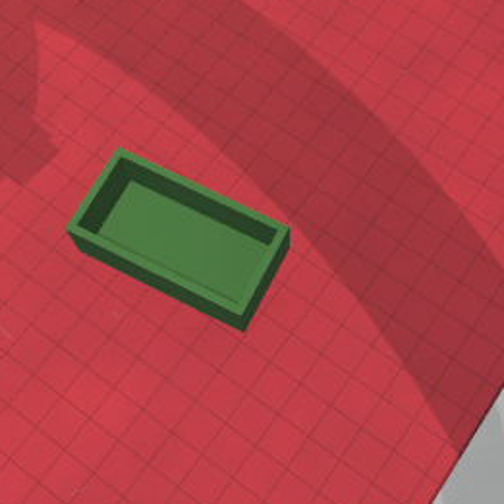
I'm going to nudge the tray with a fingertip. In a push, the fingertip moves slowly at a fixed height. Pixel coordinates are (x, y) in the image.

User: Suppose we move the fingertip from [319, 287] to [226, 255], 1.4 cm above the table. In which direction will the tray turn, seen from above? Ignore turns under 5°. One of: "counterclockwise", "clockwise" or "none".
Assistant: none
